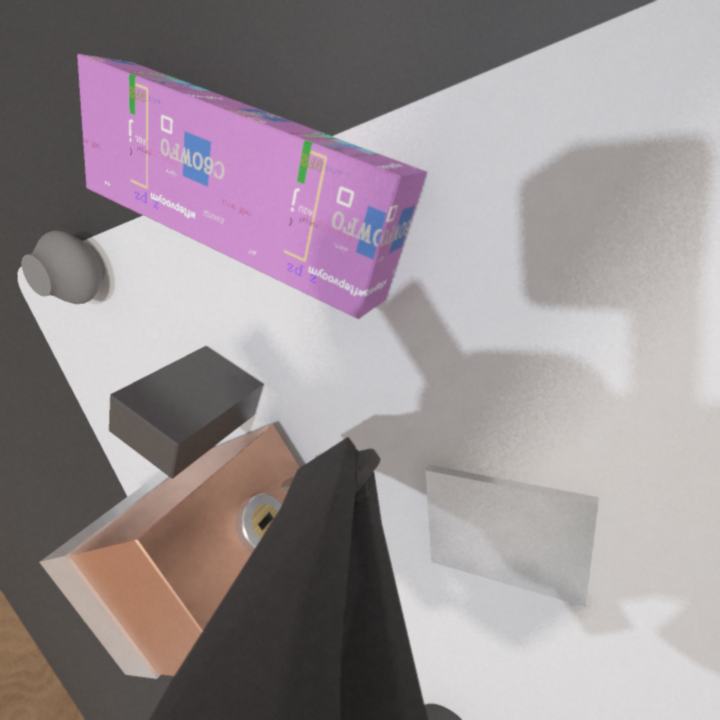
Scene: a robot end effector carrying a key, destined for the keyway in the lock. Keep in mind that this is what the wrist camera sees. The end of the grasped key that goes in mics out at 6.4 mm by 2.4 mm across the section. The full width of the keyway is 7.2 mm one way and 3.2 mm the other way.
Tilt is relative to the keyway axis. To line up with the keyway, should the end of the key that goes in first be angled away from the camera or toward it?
toward

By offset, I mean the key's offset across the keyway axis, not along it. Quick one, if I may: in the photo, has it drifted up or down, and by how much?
Up, 11 mm

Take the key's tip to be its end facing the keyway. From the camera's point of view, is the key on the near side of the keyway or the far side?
The far side.

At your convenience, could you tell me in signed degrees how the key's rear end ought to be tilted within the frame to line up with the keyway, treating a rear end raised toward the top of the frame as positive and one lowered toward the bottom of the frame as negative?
+4.3°
